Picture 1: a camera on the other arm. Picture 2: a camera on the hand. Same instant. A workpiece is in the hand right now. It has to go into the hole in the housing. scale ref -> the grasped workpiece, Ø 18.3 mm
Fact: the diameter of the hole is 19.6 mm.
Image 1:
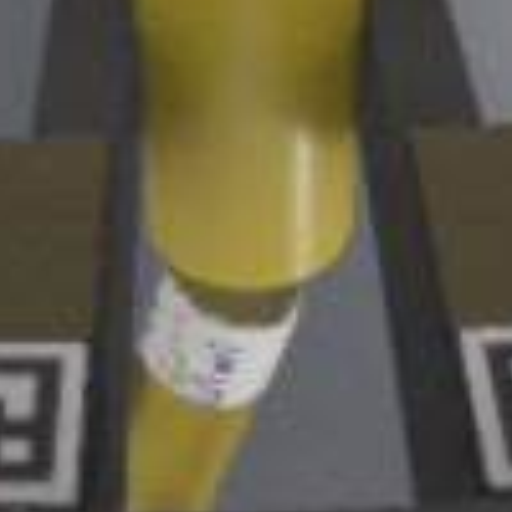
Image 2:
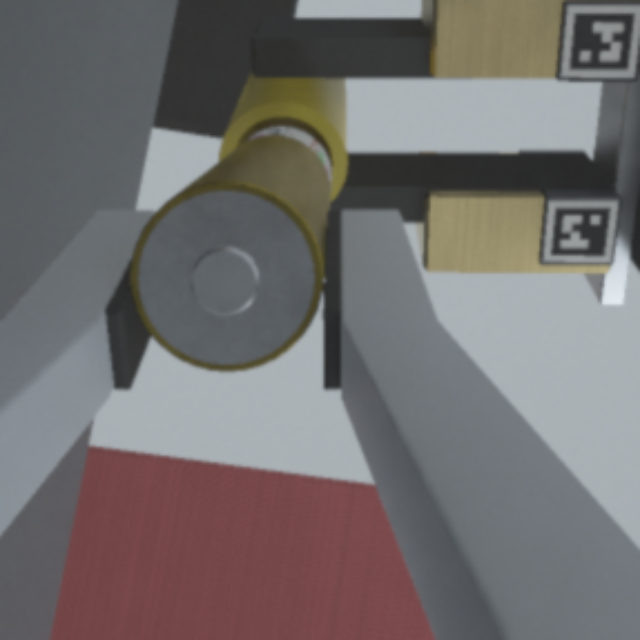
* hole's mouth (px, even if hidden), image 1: (249,219)
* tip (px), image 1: (237,277)
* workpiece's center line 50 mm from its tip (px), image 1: (149,496)
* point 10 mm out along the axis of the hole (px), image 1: (249,275)
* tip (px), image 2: (281,176)
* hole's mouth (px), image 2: (283,163)
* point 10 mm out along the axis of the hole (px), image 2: (278,185)
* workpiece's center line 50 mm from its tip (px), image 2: (246,240)
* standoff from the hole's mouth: 10 mm
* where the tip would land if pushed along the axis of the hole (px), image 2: (285,155)
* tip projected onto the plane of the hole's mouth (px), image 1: (236,222)

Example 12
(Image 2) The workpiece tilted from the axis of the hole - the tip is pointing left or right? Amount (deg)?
right, 3.0°

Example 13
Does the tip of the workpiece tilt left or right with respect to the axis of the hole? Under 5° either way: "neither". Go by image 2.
neither

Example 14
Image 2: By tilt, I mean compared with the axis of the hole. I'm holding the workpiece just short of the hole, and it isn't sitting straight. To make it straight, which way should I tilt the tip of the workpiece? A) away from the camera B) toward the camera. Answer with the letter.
B

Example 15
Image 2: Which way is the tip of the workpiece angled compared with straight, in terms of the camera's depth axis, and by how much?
Away from the camera, 16.0°

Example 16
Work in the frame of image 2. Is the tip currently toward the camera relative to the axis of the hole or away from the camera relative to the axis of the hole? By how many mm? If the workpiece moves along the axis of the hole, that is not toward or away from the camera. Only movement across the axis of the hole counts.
toward, 2 mm
